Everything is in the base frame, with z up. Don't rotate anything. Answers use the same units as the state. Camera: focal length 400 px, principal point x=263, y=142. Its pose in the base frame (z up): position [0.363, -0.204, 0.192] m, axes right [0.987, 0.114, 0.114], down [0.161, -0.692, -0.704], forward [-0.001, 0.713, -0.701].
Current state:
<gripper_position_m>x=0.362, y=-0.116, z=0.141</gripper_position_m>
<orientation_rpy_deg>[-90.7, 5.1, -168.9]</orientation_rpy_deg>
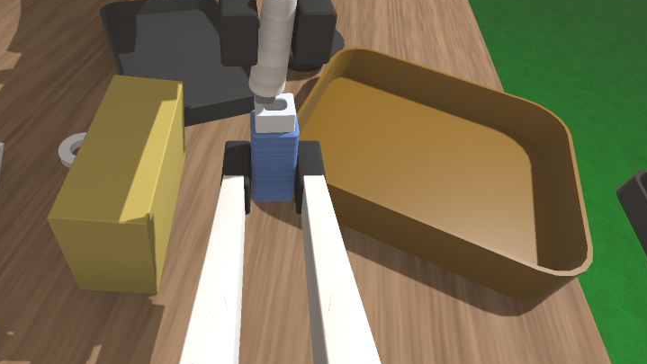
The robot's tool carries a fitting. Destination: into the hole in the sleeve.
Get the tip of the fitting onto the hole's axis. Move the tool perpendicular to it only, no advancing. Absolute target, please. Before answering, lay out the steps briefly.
Now at x=0.362, y=-0.116, z=0.141
Move by x=0.003, y=-0.001, z=0.000
x: 0.362 + 0.003 = 0.365
y: -0.116 - 0.001 = -0.117
z: 0.141 + 0.000 = 0.141
=> x=0.365, y=-0.117, z=0.141
